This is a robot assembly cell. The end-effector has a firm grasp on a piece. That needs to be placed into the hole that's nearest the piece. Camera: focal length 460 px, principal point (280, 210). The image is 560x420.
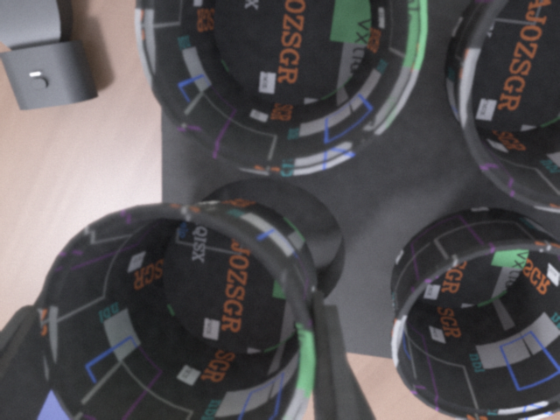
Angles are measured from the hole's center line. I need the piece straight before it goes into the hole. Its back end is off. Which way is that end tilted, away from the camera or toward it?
Toward the camera.

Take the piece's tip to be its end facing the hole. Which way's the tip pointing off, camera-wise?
Away from the camera.

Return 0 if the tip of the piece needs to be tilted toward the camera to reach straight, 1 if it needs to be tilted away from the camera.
0

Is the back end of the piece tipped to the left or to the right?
left

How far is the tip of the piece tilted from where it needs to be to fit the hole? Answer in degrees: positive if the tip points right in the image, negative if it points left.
+10°

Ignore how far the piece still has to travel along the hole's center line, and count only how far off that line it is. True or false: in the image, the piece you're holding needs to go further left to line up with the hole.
False

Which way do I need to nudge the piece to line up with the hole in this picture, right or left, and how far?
Right, 5 mm

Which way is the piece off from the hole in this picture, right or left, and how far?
Left, 5 mm

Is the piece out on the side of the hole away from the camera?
Yes
